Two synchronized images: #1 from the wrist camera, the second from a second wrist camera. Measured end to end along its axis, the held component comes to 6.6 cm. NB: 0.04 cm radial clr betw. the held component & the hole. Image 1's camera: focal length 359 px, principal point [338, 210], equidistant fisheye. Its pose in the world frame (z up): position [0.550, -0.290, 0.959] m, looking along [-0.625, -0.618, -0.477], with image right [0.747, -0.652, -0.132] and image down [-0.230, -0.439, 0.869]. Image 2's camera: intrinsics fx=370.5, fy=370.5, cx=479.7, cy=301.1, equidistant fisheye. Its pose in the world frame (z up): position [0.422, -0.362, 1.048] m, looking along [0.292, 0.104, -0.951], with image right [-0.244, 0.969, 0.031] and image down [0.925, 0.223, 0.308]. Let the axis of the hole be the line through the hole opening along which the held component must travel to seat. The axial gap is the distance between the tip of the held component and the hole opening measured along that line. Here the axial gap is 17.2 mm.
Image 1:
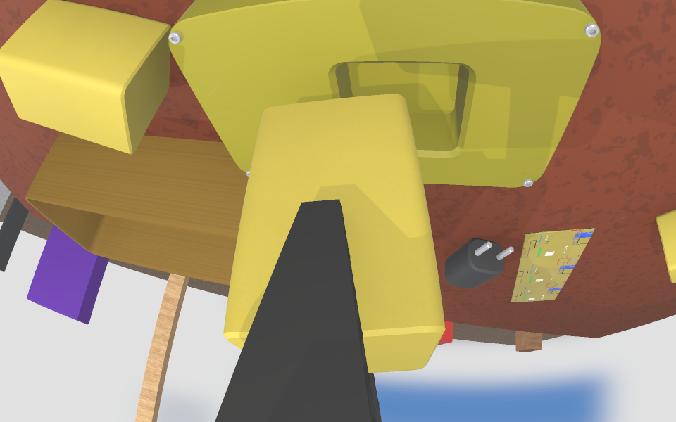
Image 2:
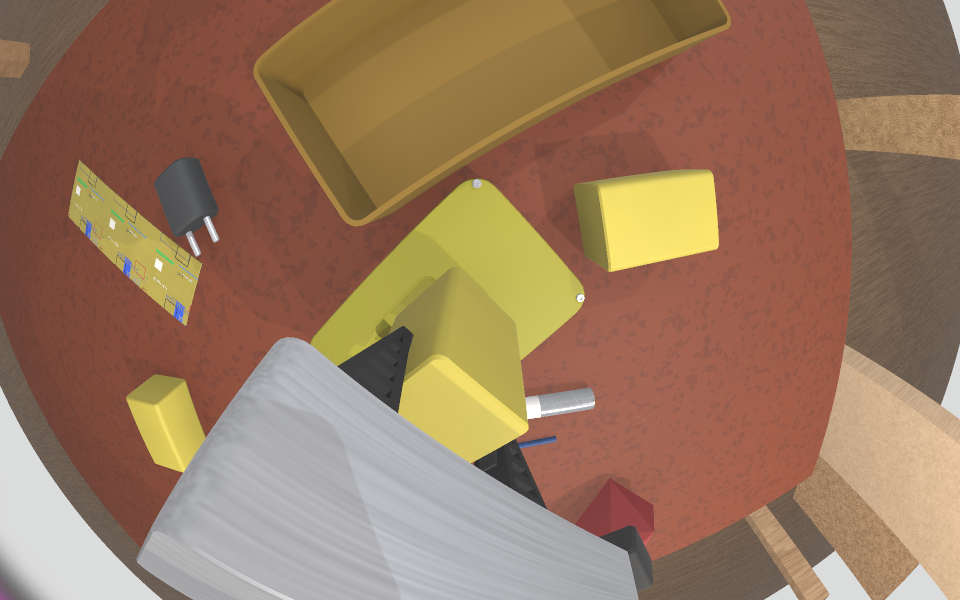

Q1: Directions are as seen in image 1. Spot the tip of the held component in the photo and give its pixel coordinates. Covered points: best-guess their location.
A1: [340, 149]

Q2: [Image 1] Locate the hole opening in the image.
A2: [402, 114]

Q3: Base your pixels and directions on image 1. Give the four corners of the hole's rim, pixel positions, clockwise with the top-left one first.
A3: [332, 67], [471, 68], [457, 155], [349, 152]

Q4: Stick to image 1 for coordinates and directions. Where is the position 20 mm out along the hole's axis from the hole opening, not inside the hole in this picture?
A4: [401, 160]

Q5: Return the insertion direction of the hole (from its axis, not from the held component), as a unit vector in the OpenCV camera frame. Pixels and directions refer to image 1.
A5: [0.13, -0.87, 0.48]

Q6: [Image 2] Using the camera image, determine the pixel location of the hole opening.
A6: [427, 332]

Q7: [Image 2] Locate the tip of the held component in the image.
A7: [455, 322]

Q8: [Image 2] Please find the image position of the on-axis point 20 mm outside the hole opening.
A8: [423, 349]

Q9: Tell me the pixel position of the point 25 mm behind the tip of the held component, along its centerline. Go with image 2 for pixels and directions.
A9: [450, 353]

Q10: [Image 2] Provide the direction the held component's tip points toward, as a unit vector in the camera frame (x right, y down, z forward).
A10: [0.01, -0.46, 0.89]

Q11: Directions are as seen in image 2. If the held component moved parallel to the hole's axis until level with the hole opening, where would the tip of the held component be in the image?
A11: [456, 310]

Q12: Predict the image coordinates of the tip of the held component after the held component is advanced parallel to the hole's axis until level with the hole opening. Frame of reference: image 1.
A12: [346, 111]

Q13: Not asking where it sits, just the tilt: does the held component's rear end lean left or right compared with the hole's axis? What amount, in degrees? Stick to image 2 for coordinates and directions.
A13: Left, 0.6 degrees

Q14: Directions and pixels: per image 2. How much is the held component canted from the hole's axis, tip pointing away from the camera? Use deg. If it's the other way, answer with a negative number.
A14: -9.9

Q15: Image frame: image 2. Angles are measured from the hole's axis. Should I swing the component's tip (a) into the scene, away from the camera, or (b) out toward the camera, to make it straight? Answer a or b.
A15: a

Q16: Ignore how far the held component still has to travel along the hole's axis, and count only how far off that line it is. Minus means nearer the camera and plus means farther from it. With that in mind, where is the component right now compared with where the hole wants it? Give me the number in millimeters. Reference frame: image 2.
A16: -15 mm

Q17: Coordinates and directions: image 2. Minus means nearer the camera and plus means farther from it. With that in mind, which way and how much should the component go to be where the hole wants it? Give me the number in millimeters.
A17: +15 mm

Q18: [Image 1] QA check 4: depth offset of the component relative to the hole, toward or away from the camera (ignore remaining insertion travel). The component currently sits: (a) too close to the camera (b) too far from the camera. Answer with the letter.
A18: b

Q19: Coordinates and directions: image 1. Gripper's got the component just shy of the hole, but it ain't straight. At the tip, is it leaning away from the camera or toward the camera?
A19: Away

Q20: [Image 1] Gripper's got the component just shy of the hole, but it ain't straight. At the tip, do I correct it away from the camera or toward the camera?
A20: Toward
